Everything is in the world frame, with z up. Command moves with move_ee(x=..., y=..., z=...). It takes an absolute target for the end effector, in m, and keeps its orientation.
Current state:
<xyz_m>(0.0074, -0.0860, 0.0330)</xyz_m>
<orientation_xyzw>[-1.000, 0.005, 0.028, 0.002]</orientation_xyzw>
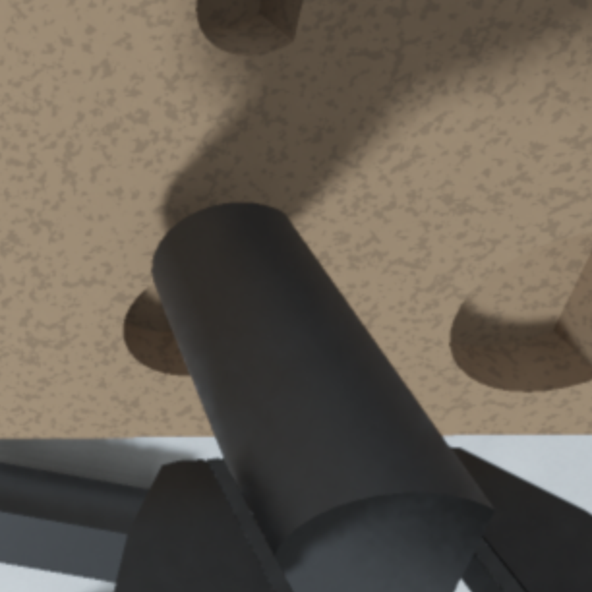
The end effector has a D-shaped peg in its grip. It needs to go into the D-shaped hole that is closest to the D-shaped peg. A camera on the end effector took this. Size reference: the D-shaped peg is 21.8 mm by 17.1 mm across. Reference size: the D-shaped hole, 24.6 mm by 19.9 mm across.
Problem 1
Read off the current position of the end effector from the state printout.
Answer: (0.0074, -0.0860, 0.0330)
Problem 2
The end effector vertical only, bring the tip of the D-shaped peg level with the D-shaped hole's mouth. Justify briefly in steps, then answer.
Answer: Now at (0.0074, -0.0860, 0.0330)
Move by (0.0000, 0.0000, -0.0082)
x: 0.0074 + 0.0000 = 0.0074
y: -0.0860 + 0.0000 = -0.0860
z: 0.0330 - 0.0082 = 0.0248
Final answer: move_ee(x=0.0074, y=-0.0860, z=0.0248)
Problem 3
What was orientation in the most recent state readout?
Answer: [-1.000, 0.005, 0.028, 0.002]
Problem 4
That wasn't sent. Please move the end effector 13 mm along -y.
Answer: move_ee(x=0.0074, y=-0.0990, z=0.0330)
